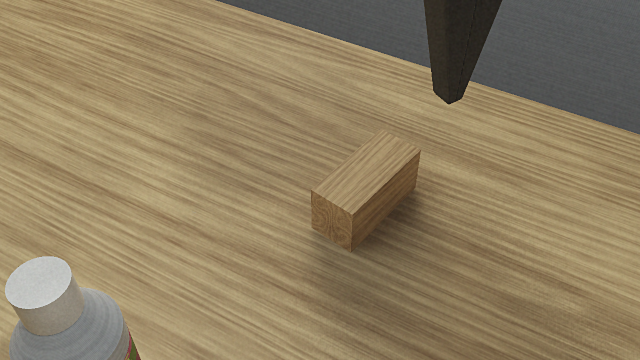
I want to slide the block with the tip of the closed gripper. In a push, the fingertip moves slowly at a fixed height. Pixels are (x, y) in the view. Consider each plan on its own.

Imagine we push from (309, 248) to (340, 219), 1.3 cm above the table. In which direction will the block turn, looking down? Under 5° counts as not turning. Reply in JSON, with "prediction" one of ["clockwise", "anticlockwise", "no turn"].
{"prediction": "no turn"}

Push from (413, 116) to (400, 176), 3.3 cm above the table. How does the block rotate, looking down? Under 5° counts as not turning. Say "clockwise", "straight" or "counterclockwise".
clockwise

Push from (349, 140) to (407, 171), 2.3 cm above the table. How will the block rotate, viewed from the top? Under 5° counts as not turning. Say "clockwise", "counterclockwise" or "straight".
clockwise

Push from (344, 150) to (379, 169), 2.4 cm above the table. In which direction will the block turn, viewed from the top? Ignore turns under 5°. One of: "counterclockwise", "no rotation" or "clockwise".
clockwise

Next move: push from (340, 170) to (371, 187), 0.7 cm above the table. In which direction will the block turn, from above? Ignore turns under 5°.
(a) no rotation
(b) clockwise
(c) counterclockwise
b

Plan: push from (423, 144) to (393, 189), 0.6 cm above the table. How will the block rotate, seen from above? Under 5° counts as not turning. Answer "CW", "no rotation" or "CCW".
CW

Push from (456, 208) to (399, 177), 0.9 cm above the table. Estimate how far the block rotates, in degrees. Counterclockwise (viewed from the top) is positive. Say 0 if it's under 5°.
22

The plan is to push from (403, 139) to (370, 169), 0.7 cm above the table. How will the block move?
It slides, and turns counterclockwise by about 10° (seen from above).

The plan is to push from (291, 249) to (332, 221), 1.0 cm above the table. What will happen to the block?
It slides along with almost no turn.

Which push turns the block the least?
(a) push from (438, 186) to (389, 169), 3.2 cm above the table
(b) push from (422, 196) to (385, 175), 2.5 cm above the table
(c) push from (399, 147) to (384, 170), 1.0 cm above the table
(c)
